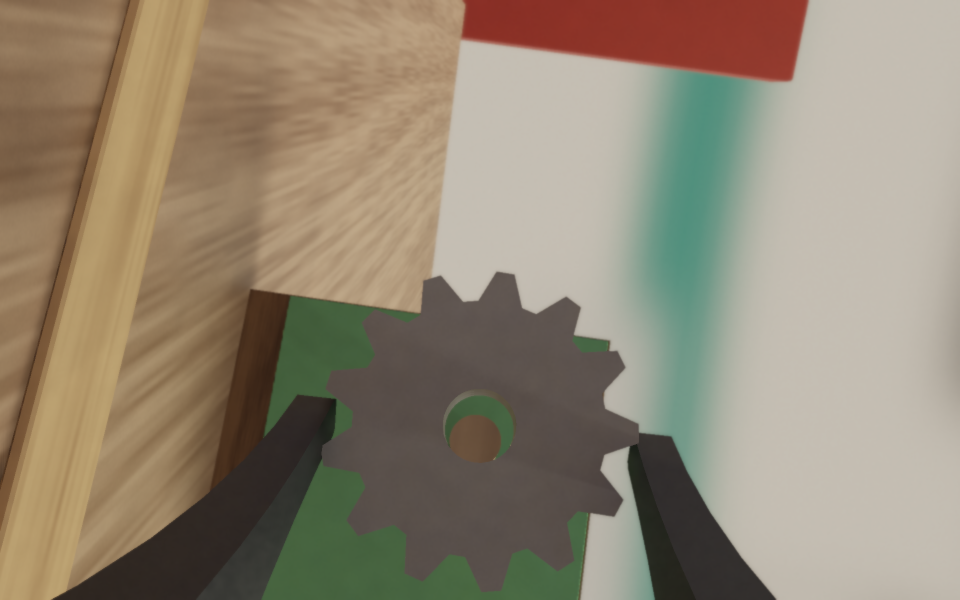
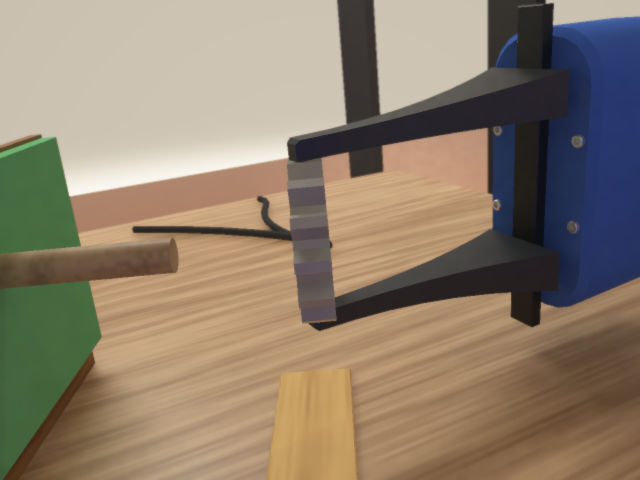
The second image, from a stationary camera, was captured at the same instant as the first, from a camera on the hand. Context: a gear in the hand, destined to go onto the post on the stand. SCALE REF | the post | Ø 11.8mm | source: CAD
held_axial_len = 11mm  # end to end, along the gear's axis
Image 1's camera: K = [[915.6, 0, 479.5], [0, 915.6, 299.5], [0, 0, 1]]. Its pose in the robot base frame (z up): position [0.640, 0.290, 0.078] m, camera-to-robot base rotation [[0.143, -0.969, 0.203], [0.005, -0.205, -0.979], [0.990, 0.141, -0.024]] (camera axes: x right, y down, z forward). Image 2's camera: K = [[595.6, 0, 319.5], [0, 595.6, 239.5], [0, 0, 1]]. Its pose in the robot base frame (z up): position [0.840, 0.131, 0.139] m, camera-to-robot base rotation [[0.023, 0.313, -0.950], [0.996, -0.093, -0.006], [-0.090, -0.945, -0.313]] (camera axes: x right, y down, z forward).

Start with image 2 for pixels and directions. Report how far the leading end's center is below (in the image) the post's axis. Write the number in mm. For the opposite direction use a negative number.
-1

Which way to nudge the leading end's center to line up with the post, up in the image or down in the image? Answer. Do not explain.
down

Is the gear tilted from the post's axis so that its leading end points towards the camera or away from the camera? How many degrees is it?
0 degrees
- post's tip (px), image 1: [475, 440]
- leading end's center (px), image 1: [479, 429]
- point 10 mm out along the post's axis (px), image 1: [475, 438]
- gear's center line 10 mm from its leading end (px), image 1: [479, 425]
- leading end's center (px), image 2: [295, 241]
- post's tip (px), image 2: [173, 255]
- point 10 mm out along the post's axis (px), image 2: [203, 252]
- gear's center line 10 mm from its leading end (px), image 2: [325, 239]
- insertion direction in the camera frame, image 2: [-1.00, 0.09, 0.01]
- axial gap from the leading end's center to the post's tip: 41 mm
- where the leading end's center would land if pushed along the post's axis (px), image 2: [173, 253]
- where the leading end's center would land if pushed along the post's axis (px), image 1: [478, 441]
